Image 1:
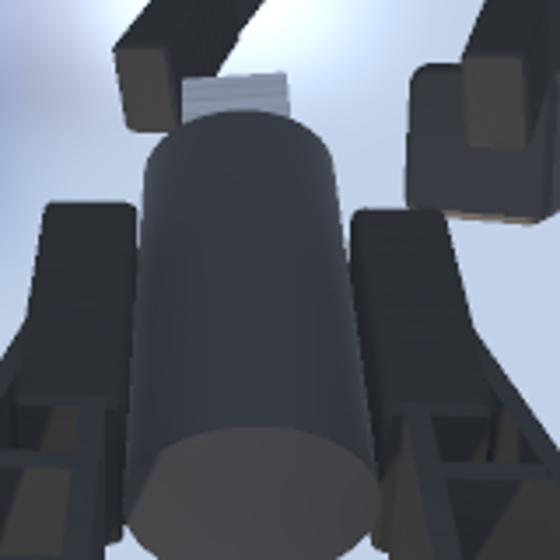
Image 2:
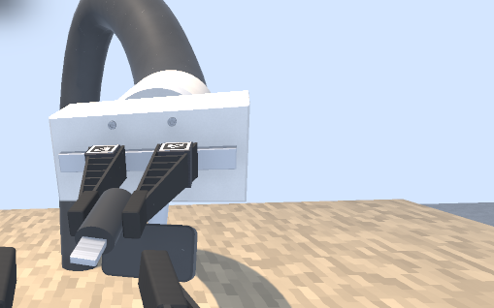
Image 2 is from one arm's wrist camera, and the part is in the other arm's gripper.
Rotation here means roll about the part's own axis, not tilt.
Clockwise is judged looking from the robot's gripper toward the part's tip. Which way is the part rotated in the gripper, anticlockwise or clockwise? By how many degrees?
Anticlockwise, 6°

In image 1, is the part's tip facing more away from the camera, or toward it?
Away

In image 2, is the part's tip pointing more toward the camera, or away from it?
Toward

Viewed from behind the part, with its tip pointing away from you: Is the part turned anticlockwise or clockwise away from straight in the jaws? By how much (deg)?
Anticlockwise, 6°

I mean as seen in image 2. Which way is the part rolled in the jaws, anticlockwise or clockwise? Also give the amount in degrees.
Clockwise, 6°
